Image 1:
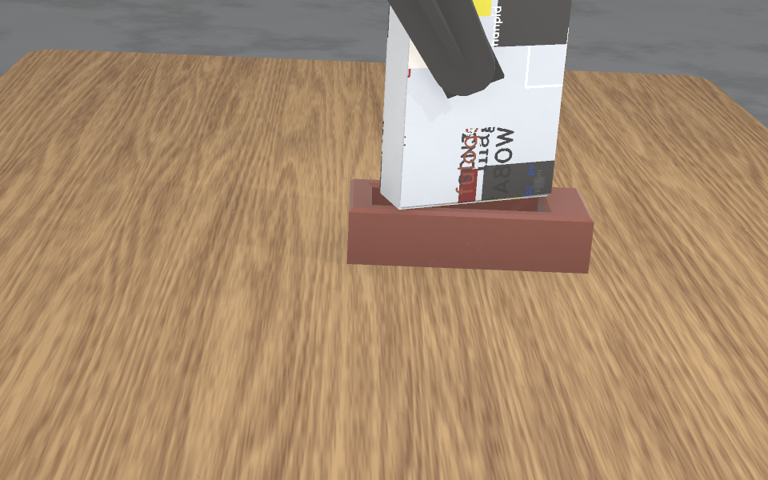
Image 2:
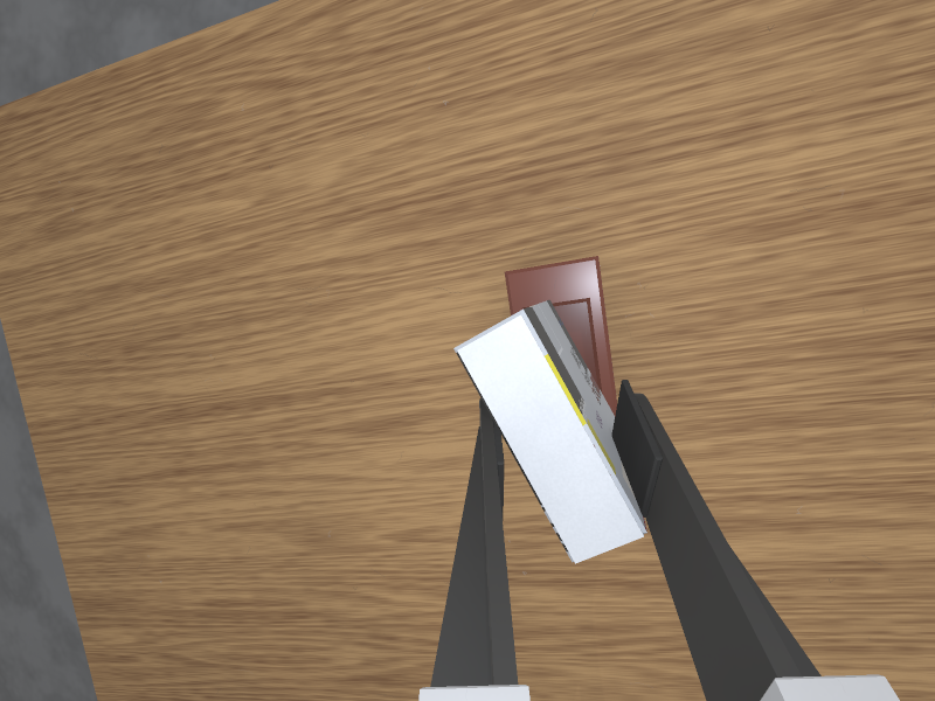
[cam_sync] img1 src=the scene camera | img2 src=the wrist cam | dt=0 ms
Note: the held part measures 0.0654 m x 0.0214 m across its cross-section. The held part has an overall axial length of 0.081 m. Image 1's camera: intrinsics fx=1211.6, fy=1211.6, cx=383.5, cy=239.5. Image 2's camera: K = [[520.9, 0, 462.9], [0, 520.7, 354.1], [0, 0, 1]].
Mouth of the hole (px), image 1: [457, 197]
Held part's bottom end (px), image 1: [465, 194]
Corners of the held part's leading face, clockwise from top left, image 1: [381, 192], [525, 180], [548, 195], [400, 209]
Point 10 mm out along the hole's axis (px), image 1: [459, 173]
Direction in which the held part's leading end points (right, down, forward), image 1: [-0.05, 0.93, 0.37]
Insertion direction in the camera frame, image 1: [-0.05, 0.93, 0.36]
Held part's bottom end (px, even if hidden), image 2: [565, 382]
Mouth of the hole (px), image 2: [567, 389]
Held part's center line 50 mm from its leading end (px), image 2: [556, 411]
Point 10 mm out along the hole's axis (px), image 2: [565, 394]
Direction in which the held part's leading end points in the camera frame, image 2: [0.25, -0.13, 0.96]
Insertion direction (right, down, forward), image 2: [0.26, -0.13, 0.96]
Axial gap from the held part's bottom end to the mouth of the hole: 1.2 mm
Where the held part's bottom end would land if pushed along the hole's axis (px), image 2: [566, 381]
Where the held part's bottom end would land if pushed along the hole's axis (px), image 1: [465, 197]
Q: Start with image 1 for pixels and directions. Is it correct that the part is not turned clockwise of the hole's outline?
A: Yes
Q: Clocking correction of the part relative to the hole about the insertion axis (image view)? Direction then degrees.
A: CW 21 deg
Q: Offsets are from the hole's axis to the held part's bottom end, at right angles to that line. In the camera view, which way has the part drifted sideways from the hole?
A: To the right
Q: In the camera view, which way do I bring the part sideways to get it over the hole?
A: To the left
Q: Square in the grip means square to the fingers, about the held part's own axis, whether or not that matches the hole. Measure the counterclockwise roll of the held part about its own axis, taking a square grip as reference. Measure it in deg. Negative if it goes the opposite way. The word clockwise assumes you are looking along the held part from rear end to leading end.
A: 28
